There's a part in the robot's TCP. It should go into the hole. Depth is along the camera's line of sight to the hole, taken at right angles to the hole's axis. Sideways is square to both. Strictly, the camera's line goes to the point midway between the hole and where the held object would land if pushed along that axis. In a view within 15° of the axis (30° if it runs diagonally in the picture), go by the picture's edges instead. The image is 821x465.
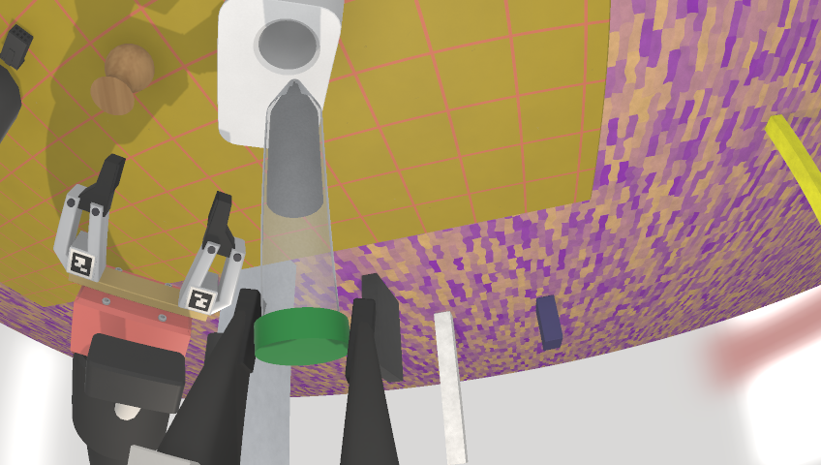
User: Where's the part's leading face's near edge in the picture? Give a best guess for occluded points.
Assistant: [295, 78]

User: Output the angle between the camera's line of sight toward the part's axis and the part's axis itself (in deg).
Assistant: 38°

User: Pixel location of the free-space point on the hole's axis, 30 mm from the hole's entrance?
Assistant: [275, 88]

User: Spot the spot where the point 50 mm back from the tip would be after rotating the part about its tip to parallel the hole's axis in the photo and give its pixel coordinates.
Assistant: [279, 166]

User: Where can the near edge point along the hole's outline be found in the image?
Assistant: [292, 23]

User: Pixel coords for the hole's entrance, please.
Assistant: [286, 48]

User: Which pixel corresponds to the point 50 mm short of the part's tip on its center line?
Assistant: [294, 167]

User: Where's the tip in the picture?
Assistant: [294, 84]

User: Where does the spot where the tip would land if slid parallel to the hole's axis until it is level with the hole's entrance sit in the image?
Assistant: [297, 71]

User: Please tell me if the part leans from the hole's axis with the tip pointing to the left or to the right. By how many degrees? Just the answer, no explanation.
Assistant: left, 6°

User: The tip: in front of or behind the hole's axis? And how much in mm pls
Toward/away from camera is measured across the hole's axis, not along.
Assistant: behind, 11.4 mm

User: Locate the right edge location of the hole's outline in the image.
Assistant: [315, 54]

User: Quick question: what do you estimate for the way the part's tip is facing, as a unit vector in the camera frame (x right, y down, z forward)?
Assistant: [-0.16, -0.84, 0.51]
